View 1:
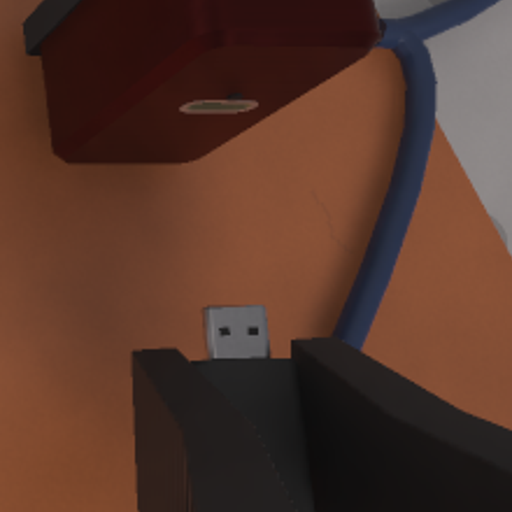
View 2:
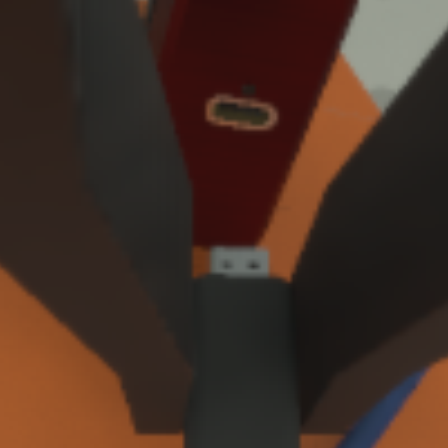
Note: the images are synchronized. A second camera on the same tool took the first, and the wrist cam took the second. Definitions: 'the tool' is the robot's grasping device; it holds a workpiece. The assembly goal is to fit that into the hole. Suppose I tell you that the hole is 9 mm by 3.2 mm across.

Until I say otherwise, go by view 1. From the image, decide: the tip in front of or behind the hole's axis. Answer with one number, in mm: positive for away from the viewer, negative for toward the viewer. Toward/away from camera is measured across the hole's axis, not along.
2
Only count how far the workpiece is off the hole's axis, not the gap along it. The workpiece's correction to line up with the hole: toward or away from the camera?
Toward
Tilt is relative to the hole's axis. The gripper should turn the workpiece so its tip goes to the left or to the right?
So the tip goes to the left.
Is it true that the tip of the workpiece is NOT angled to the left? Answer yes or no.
yes
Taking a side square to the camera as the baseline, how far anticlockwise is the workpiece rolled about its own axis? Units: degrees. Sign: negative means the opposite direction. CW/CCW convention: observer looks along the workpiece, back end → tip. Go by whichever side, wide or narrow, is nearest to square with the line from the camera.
-17
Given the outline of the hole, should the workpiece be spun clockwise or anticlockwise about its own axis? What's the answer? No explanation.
clockwise
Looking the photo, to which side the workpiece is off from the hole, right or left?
Left
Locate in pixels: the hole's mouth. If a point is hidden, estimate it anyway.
[218, 106]
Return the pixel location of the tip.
[233, 306]
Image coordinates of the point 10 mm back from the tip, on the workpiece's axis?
[241, 384]
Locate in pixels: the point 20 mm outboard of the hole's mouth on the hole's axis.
[242, 251]
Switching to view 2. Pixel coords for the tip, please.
[239, 252]
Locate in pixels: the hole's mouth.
[241, 113]
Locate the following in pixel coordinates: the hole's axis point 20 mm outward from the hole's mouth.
[248, 204]
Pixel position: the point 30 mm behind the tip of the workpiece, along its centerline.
[241, 436]
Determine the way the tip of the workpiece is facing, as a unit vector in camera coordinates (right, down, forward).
[0.04, -0.82, 0.57]
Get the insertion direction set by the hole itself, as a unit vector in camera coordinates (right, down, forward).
[0.01, -0.79, 0.62]
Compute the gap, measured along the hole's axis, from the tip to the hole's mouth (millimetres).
27 mm
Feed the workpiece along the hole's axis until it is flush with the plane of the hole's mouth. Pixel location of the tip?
[230, 129]
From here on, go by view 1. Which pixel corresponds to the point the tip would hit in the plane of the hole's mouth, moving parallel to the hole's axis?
[203, 113]
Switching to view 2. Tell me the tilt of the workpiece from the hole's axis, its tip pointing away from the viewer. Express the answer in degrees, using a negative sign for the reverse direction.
-3
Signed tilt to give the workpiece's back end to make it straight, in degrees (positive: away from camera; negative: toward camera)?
-3°
